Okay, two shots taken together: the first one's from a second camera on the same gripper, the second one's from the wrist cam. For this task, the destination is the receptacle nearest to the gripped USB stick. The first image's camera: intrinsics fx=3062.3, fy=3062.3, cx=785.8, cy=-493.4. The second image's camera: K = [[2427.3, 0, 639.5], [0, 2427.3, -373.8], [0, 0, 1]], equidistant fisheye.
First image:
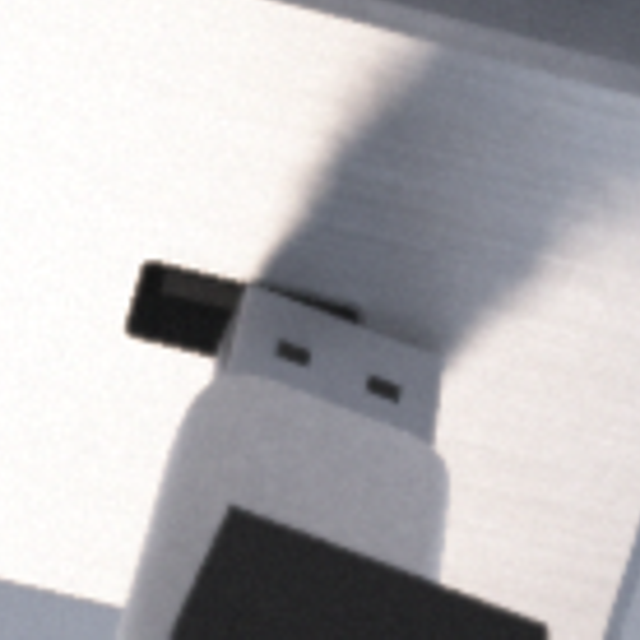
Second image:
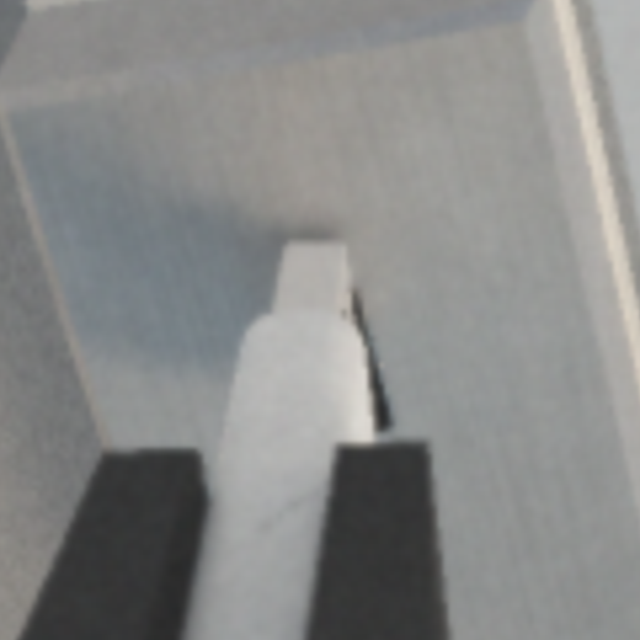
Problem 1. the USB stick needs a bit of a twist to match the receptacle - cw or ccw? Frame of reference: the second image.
ccw

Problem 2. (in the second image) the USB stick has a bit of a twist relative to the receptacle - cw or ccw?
cw

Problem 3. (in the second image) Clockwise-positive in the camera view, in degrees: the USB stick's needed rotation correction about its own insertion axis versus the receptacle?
-7.9°

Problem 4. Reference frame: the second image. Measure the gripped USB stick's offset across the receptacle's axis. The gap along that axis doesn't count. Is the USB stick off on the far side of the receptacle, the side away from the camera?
No

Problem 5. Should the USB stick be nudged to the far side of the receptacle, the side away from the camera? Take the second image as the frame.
Yes

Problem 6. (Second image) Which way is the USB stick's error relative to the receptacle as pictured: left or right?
Left
